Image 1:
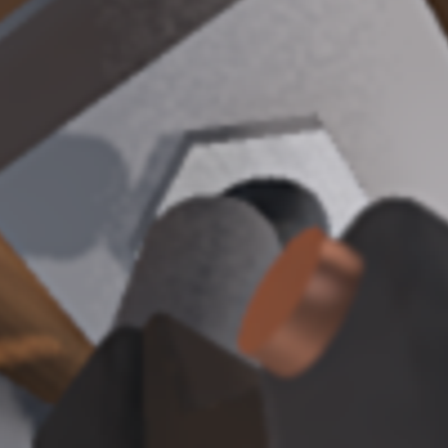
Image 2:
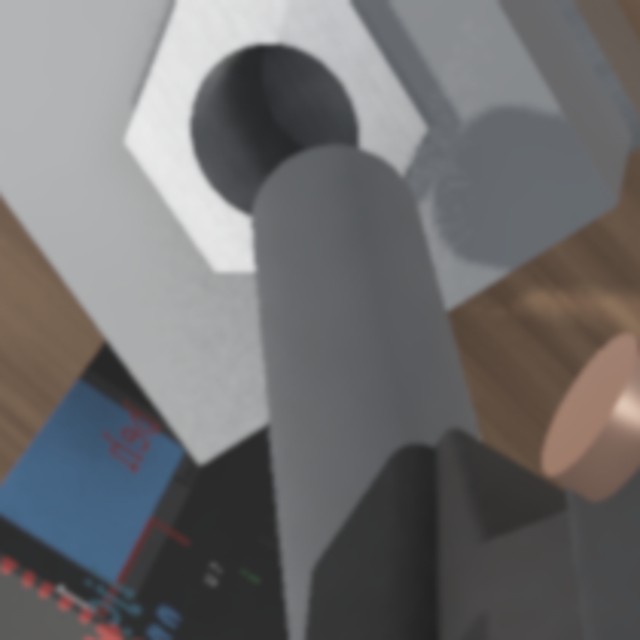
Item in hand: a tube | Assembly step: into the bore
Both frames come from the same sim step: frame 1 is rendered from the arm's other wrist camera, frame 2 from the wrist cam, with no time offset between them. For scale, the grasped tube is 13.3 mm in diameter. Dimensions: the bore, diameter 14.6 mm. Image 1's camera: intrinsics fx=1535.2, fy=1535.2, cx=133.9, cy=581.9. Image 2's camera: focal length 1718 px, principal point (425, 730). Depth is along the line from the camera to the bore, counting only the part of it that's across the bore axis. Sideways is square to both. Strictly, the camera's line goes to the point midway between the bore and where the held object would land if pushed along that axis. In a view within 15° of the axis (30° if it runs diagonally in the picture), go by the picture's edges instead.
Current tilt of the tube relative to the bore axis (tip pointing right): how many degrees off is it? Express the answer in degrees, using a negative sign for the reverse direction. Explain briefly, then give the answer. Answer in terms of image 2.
Tip at (335, 228)
30 mm back along its center line: (371, 426)
If it were straight, that would be at (246, 344)
The difference has a component of 117.5 px right
At about 15.28 px/mm, that's 117.5 / 15.28 = 7.7 mm
Its rear end leans asin(7.7 / 30) = 15° that way, so its tip points left
Final answer: -15

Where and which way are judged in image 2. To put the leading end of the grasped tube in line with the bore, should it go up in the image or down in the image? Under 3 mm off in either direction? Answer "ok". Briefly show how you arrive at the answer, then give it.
Tip at (335, 228), bore at (274, 135)
Gap along the axis ≈ 11.8 mm
Pushed straight in, it lands at (362, 193)
Its miss has a component of 55.8 px down in the image
Scale that way ≈ 12.3 px/mm
Offset = 55.8 / 12.3 = 4.5 mm
Final answer: Up

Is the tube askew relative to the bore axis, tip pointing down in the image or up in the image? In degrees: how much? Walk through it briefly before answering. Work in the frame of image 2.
Tip at (335, 228)
30 mm back along its center line: (371, 426)
If it were straight, that would be at (246, 344)
The difference has a component of 83.8 px down in the image
At about 15.03 px/mm, that's 83.8 / 15.03 = 5.6 mm
Its rear end leans asin(5.6 / 30) = 11° that way, so its tip points up in the image
Final answer: Up, 11°

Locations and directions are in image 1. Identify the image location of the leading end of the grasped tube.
(210, 265)

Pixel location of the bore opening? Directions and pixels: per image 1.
(260, 243)

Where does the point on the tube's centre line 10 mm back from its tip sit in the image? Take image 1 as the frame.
(202, 301)

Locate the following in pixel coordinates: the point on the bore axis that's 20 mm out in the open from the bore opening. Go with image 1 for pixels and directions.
(305, 348)

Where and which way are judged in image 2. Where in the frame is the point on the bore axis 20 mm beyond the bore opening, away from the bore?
(214, 189)

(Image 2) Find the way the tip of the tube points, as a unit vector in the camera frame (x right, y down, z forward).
[-0.12, -0.65, 0.75]

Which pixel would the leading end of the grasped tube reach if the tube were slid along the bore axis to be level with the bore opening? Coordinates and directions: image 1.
(189, 206)

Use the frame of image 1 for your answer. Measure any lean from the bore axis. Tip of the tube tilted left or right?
Right

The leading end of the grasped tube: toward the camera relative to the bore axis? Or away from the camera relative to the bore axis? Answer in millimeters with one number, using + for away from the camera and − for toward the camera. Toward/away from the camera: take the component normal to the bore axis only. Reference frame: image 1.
-6.9

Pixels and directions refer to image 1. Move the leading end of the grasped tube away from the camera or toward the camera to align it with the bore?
Away
